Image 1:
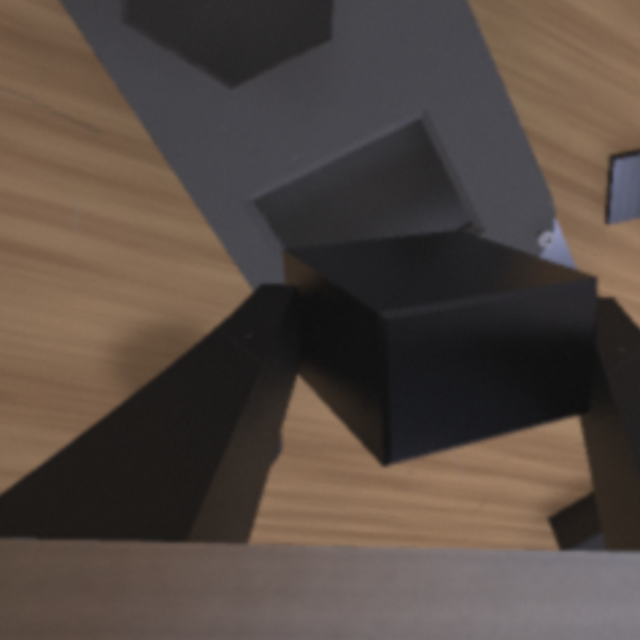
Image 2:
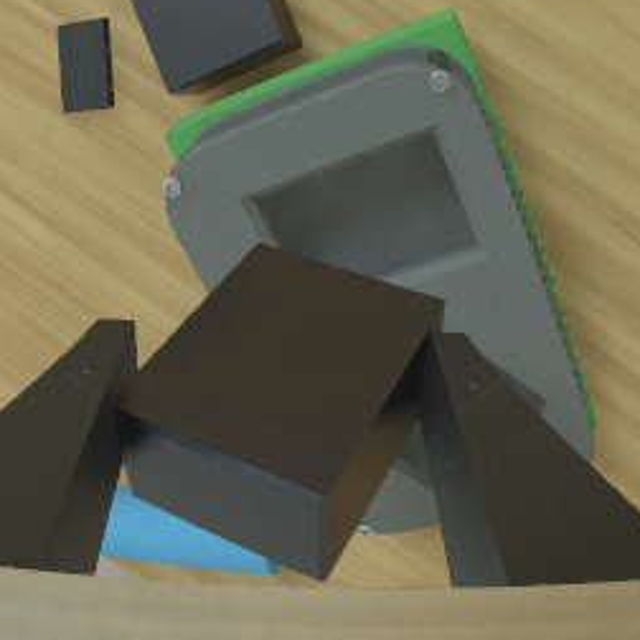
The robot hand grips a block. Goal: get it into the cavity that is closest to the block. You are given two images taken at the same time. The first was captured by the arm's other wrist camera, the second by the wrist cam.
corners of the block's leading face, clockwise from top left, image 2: (265, 244), (442, 299), (431, 384), (269, 328)
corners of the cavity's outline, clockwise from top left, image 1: (251, 203), (421, 119), (474, 228), (316, 305)
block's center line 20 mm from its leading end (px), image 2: (294, 390)
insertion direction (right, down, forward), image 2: [0.11, -0.50, 0.86]
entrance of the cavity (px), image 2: (366, 227)
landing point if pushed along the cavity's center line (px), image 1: (369, 222)
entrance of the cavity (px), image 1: (366, 216)
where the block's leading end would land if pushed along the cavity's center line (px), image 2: (363, 221)

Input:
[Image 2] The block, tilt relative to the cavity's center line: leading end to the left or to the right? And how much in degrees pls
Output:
19 degrees right
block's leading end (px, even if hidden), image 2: (349, 315)
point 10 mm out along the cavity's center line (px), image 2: (363, 248)

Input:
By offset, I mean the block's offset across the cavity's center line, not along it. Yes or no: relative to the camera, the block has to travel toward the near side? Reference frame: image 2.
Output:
No
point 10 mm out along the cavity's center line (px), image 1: (368, 231)
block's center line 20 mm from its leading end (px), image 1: (423, 322)
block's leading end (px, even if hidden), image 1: (376, 294)

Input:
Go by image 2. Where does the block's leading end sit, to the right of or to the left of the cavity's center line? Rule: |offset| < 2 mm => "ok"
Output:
ok

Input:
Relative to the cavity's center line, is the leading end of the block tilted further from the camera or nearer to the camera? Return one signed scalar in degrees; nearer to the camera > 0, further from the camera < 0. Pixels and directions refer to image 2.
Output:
+12

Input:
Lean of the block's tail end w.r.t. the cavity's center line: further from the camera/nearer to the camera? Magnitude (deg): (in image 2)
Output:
12 degrees further

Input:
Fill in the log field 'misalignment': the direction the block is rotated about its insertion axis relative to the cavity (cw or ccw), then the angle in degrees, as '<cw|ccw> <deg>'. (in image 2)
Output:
cw 27

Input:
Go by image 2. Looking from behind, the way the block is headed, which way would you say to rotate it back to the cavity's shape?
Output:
Counterclockwise.

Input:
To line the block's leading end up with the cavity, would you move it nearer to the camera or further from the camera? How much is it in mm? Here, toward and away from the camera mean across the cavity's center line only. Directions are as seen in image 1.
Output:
1.5 mm nearer
